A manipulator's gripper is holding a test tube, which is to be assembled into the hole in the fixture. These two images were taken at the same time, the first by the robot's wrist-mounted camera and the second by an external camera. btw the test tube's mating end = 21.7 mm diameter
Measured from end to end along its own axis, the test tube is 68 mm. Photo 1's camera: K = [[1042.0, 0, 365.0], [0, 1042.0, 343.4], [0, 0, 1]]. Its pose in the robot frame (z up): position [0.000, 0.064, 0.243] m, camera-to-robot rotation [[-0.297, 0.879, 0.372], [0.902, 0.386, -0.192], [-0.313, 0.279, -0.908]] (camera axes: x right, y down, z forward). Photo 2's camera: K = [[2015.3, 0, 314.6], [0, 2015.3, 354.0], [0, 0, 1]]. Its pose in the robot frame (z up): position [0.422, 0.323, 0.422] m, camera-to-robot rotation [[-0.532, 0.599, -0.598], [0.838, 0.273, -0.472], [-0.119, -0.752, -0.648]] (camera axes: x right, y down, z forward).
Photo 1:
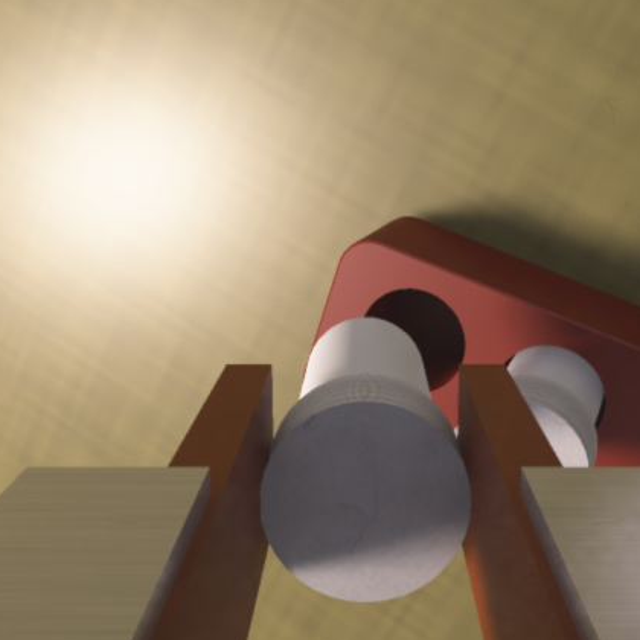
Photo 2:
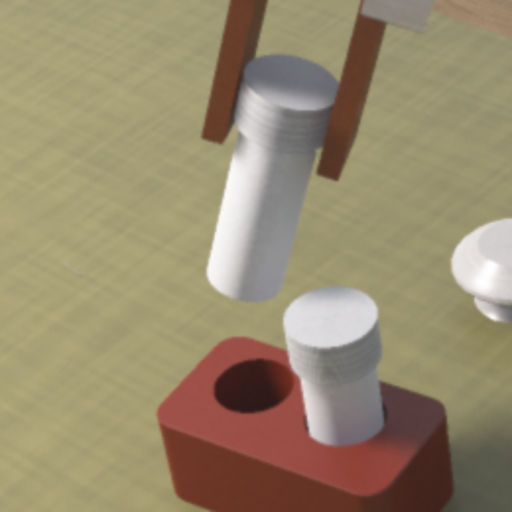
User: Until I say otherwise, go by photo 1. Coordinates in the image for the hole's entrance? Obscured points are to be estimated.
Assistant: (411, 341)

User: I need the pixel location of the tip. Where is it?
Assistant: (365, 373)

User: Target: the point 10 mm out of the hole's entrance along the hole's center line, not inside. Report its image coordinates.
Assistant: (398, 354)

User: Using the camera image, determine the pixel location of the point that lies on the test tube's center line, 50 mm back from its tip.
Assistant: (365, 458)

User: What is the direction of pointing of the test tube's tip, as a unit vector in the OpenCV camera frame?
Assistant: [0.00, -0.21, 0.98]

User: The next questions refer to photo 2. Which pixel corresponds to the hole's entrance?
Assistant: (253, 385)

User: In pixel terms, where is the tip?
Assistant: (244, 280)

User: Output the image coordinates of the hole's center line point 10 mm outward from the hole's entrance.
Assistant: (248, 360)

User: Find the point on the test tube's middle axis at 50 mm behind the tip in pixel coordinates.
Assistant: (278, 137)

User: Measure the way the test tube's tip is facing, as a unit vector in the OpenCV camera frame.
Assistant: [-0.21, 0.75, 0.63]

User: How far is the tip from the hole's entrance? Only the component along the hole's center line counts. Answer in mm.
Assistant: 36.6 mm

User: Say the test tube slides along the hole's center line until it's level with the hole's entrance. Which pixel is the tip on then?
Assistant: (261, 376)

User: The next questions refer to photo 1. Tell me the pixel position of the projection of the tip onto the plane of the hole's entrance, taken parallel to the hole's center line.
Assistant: (417, 322)

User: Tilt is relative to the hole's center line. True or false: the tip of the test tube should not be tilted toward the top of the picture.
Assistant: False

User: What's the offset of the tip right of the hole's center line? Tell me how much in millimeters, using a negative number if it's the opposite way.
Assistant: 1.3

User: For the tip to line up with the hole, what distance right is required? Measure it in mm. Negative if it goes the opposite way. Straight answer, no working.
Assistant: -1.3

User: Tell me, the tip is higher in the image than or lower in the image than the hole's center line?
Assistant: Higher

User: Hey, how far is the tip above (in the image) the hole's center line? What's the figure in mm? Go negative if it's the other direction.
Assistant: 4.5

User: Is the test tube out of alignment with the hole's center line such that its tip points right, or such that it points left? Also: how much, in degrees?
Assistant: Left, 18°

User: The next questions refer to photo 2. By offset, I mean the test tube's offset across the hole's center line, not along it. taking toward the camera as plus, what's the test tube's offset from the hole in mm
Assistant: -3.7 mm
